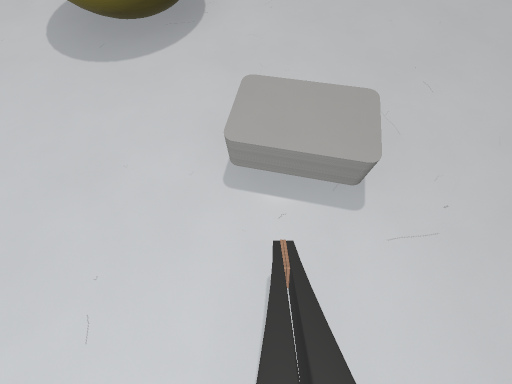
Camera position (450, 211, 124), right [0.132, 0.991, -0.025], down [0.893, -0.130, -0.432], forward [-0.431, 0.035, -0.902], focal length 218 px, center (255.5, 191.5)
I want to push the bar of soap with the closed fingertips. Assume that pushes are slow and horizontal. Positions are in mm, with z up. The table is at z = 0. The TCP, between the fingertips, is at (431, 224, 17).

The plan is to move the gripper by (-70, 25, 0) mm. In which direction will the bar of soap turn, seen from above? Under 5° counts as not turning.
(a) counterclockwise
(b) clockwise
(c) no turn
c

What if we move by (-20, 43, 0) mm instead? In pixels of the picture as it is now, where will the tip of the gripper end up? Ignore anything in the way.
(355, 200)

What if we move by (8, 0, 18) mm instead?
(290, 261)

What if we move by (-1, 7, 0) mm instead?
(296, 245)

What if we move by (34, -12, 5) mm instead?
(268, 336)
